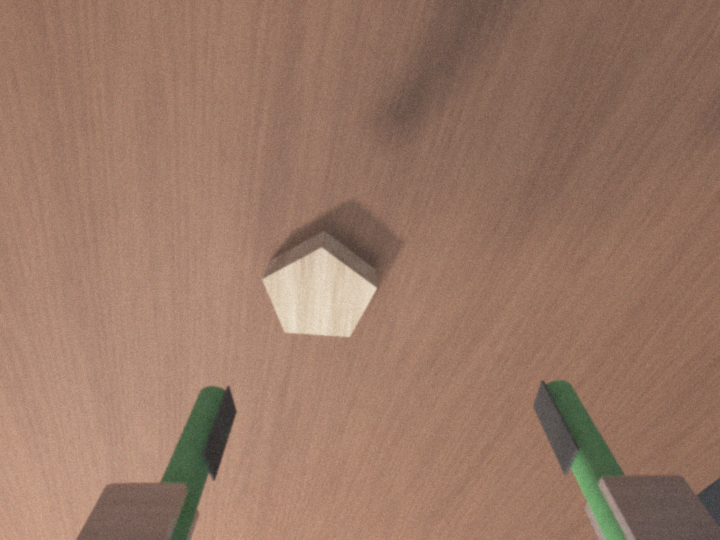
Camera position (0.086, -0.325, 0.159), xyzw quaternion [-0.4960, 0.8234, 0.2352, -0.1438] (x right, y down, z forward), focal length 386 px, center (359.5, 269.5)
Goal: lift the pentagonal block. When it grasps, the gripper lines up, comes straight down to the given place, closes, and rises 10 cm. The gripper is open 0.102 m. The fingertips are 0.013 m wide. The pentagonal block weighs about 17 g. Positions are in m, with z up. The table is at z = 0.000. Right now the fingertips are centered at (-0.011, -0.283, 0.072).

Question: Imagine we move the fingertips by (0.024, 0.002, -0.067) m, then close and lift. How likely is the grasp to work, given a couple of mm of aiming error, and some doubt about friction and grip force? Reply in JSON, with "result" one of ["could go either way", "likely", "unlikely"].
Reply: {"result": "could go either way"}

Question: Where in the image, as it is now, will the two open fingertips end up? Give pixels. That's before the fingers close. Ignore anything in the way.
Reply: (237, 250) and (461, 245)

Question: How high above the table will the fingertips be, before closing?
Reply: 0.005 m

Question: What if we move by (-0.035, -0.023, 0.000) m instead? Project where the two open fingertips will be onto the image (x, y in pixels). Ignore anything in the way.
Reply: (342, 435) and (622, 430)

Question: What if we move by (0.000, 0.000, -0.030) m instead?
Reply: (253, 338) and (507, 333)

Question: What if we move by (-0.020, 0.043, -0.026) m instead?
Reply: (200, 408) and (429, 404)

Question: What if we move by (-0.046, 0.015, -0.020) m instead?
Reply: (281, 433) and (510, 430)

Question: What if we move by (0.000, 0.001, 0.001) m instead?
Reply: (229, 402) and (534, 397)

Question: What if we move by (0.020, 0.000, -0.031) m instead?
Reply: (224, 301) and (491, 296)

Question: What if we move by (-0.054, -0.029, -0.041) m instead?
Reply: (377, 375) and (592, 372)

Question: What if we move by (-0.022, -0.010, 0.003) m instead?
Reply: (293, 433) and (584, 429)
